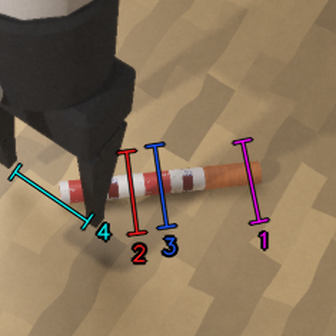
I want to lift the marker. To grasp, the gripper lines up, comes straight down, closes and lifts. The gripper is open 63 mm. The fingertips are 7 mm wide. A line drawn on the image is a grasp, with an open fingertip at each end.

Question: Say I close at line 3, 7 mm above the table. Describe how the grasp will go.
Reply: It's held firmly, and lifts cleanly.
